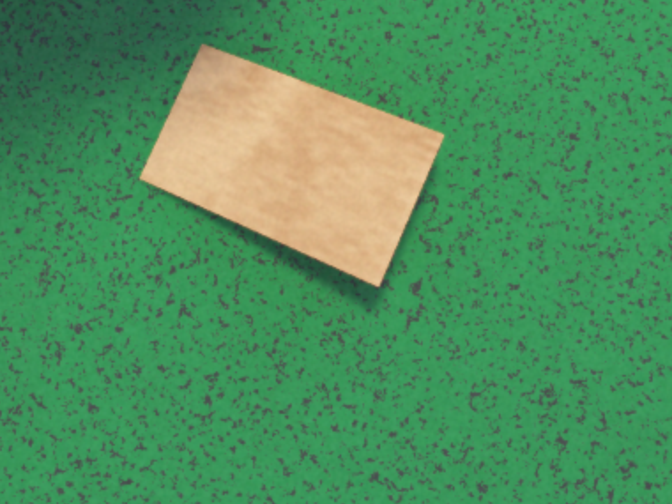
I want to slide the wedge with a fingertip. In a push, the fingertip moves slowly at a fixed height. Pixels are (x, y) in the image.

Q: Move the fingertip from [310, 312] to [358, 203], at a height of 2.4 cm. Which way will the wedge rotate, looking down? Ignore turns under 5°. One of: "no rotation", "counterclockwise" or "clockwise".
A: counterclockwise
